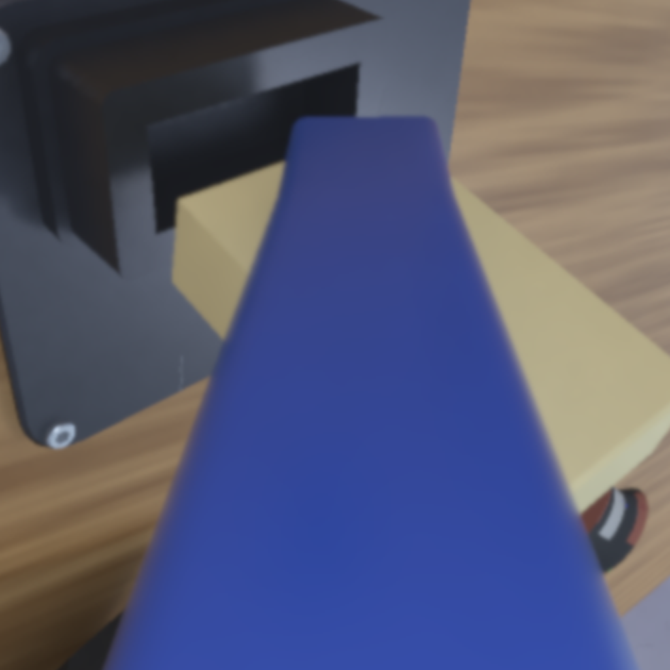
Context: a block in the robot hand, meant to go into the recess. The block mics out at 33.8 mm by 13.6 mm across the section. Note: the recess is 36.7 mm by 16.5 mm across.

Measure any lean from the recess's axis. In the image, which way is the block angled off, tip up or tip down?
Tip up
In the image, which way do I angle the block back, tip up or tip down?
Tip down
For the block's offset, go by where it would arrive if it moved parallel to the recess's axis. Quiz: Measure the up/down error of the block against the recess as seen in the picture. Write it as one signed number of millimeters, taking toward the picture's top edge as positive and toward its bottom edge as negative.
-5 mm
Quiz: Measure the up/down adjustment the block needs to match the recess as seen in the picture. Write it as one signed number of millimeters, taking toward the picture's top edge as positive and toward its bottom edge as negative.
+5 mm
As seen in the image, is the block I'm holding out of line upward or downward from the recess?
downward
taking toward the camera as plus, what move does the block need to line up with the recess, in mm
-4 mm
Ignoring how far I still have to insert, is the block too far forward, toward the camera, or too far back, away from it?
It's too far forward.
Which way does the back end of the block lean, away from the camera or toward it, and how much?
Away from the camera, 8 degrees.
